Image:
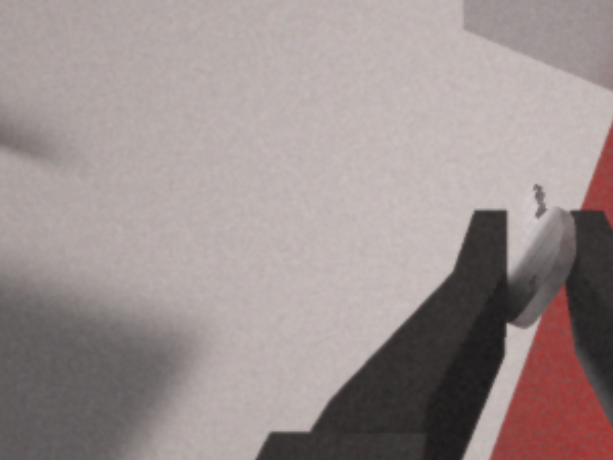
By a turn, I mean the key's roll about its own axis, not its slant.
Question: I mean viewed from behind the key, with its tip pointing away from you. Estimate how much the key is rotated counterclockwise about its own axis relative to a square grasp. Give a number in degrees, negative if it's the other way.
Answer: -29
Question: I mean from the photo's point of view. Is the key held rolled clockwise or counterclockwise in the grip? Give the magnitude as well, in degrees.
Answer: 29° clockwise
